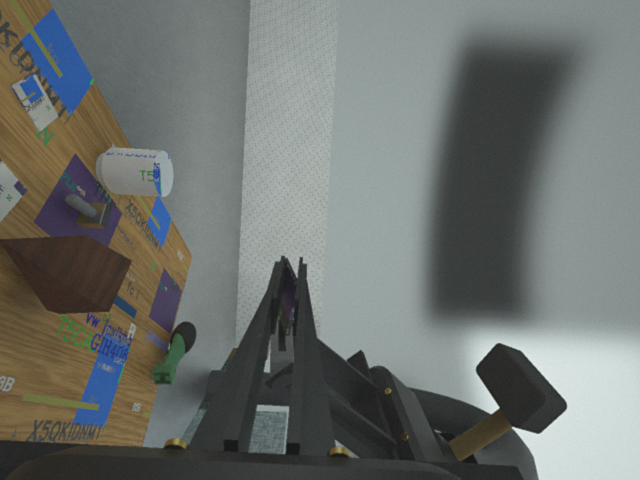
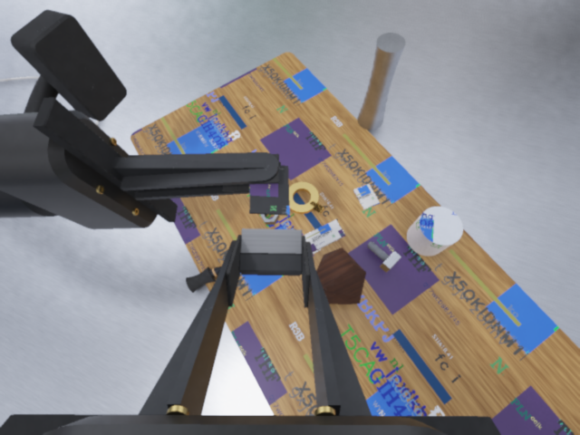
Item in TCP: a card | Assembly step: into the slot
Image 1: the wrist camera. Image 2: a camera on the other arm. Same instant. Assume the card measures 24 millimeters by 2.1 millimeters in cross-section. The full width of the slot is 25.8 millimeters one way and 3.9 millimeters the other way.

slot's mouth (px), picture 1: [281, 334]
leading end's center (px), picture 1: [282, 320]
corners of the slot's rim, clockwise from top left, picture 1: [278, 319], [284, 319], [285, 351], [278, 351]
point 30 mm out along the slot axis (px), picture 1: [284, 289]
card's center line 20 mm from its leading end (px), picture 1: [287, 289]
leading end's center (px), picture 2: [269, 214]
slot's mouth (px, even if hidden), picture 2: [272, 232]
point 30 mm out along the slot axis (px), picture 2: [273, 186]
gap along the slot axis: 11 mm
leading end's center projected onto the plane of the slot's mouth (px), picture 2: [269, 232]
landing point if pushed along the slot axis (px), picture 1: [281, 336]
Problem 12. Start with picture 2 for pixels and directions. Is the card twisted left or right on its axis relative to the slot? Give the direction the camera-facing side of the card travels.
right
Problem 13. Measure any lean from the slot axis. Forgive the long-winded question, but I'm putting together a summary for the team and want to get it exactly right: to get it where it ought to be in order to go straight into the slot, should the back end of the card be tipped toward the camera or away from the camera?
Away
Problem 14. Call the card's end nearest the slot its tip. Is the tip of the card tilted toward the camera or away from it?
away
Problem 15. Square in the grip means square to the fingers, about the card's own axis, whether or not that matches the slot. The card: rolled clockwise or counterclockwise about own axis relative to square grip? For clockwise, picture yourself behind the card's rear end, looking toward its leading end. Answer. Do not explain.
counterclockwise
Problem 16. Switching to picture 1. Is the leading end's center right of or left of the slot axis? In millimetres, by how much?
0 mm
